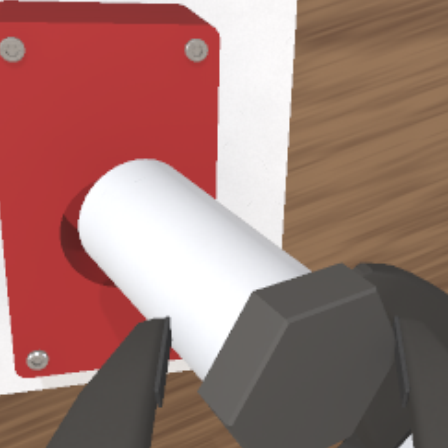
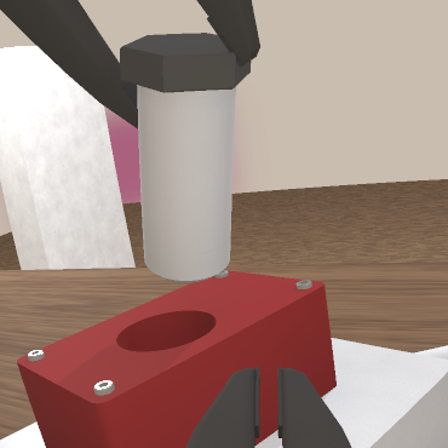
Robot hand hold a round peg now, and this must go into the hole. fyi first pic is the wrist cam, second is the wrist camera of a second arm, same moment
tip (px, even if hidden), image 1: (132, 211)
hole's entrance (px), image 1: (124, 232)
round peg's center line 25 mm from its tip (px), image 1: (191, 265)
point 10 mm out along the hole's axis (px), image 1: (129, 250)
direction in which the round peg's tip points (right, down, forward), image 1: [-0.59, -0.39, 0.70]
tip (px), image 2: (187, 262)
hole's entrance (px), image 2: (166, 329)
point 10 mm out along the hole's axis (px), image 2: (158, 297)
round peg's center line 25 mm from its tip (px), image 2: (186, 184)
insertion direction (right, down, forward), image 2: [0.15, 0.95, 0.28]
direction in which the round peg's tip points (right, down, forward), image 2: [-0.06, 0.84, 0.54]
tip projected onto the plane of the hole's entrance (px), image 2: (197, 314)
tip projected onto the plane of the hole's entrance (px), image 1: (124, 183)
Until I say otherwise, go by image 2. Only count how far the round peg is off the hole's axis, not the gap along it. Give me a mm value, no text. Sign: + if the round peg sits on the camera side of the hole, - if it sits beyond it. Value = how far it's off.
-7.1
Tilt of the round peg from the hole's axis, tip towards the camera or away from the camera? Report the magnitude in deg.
19 degrees away
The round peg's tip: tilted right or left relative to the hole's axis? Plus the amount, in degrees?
8 degrees left
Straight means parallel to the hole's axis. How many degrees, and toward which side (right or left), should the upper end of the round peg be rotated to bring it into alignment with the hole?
8° to the left
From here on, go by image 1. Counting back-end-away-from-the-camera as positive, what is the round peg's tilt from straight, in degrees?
9 degrees
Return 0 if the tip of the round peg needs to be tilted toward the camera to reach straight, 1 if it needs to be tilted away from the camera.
1
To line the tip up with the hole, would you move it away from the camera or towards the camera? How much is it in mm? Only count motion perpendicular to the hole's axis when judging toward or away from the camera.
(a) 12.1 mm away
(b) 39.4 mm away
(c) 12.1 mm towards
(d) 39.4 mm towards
a
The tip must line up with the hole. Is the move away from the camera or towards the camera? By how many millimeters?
12.1 mm away
